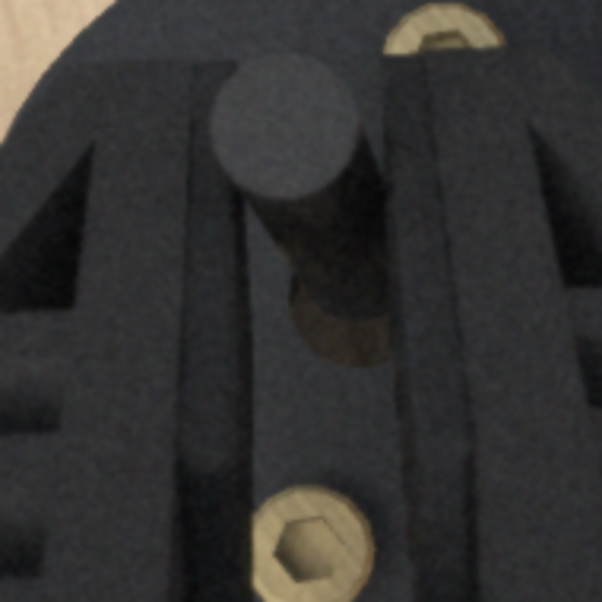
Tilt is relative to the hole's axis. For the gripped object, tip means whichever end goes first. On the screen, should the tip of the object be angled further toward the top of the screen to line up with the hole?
No
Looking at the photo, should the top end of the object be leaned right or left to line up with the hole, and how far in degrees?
Right, 4°
